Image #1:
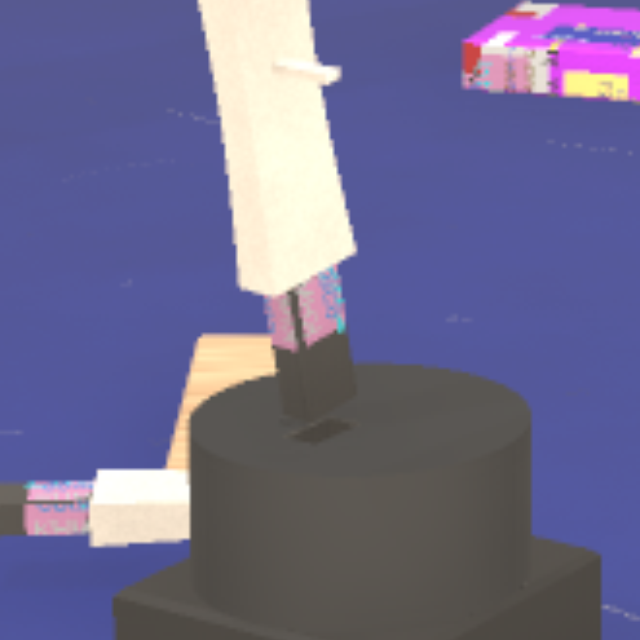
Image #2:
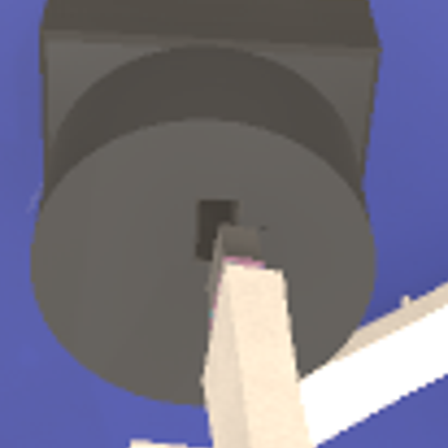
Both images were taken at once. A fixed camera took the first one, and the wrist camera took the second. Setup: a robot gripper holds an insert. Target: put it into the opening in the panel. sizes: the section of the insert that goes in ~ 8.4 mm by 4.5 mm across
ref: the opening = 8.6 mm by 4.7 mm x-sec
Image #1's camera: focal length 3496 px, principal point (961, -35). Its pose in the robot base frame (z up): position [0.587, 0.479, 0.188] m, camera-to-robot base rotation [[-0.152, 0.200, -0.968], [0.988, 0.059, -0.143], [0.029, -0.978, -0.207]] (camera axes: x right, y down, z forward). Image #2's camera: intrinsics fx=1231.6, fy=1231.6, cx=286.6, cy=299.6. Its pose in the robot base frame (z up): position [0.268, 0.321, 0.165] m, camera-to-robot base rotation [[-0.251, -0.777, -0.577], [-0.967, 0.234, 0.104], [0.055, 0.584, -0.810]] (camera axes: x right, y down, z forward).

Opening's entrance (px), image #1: (322, 429)
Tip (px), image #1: (321, 406)
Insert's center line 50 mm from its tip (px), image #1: (259, 34)
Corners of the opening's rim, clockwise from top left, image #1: (284, 436), (328, 416), (358, 423), (315, 443)
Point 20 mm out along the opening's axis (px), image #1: (320, 275)
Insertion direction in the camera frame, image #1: [-0.03, 0.98, 0.21]
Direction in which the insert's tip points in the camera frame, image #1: [0.08, 0.93, 0.35]
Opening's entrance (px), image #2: (217, 232)
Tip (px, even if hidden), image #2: (231, 257)
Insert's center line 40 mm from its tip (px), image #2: (257, 431)
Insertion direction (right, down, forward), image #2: [-0.05, -0.58, 0.81]
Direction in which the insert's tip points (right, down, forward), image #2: [-0.10, -0.43, 0.90]
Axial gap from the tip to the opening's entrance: 2 mm
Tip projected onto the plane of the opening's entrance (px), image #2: (231, 247)
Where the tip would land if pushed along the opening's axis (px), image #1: (321, 422)
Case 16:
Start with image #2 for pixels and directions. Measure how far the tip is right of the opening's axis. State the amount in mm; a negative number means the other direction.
+2
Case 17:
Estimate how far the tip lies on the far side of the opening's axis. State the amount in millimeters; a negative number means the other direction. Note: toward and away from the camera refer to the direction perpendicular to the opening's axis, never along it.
+2
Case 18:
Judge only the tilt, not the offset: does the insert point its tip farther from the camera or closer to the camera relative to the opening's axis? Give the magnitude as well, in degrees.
Farther, 10°
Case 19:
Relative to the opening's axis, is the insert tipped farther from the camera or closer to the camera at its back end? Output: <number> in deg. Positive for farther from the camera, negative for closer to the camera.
-10
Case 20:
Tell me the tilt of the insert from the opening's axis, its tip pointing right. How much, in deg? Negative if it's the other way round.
-3
